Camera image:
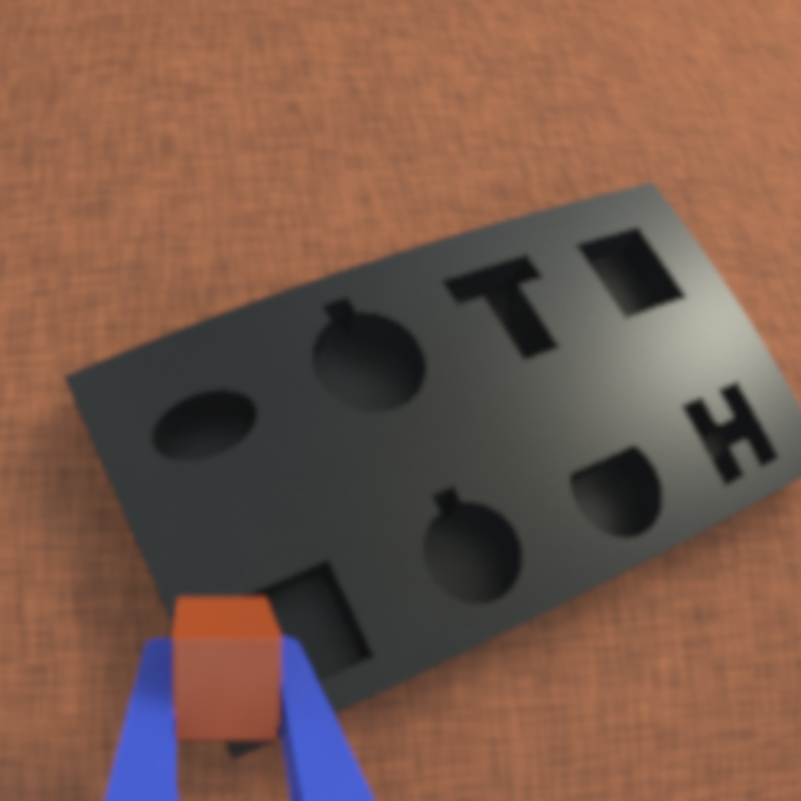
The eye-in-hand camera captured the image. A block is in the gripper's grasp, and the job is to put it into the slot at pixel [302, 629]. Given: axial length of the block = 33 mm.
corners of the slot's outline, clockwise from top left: (230, 601), (328, 559), (374, 656), (275, 701)
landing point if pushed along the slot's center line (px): (221, 649)
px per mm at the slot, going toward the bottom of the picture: 4.7
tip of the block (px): (221, 640)
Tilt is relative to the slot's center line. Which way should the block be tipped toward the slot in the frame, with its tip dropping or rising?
dropping
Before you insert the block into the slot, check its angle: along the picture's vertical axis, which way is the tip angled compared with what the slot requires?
Up
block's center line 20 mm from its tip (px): (224, 667)
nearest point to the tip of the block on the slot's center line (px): (308, 618)
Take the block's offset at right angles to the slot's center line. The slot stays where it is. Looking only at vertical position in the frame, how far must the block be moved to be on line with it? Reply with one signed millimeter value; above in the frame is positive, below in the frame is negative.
+4.1 mm
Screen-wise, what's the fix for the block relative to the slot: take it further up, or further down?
Take it further up on the screen.
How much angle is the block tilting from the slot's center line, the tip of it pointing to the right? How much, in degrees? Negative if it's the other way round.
-1
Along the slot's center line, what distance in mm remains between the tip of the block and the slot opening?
Can't tell exactly from nearly end-on: roughly 0 to 14 mm. A look from the side would help.
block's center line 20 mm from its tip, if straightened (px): (221, 621)
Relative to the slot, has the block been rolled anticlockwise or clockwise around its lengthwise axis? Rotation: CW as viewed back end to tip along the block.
clockwise
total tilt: 23°
